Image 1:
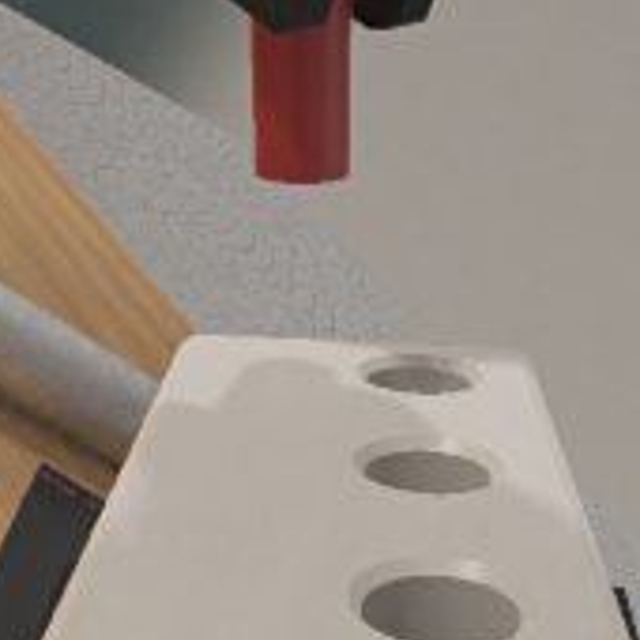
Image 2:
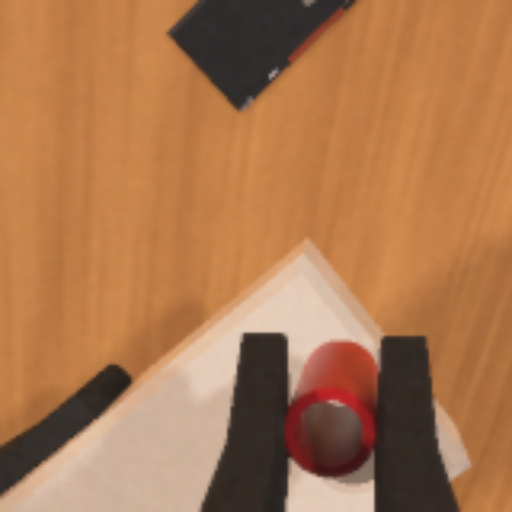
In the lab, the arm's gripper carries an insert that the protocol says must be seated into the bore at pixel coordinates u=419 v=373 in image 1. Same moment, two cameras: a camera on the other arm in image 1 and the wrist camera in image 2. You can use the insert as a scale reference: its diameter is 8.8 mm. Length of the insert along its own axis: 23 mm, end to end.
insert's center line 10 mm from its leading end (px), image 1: (300, 50)
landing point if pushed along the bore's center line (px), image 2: (340, 350)
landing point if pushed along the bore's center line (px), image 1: (299, 345)
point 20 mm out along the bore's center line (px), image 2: (356, 502)
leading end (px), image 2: (340, 378)
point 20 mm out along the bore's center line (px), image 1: (437, 142)
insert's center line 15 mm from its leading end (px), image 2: (333, 411)
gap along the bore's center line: 16 mm
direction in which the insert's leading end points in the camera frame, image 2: [0.07, -0.32, 0.94]
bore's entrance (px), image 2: (354, 451)
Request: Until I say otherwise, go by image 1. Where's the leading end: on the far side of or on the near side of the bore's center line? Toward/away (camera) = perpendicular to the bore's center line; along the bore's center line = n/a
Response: far side
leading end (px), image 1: (302, 173)
